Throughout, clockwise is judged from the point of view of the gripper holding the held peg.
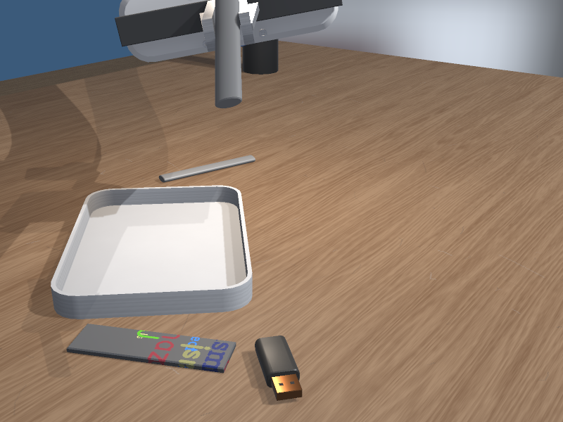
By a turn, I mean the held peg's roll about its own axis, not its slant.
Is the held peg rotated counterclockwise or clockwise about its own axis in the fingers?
Clockwise
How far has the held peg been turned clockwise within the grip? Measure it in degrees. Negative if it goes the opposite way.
12.1
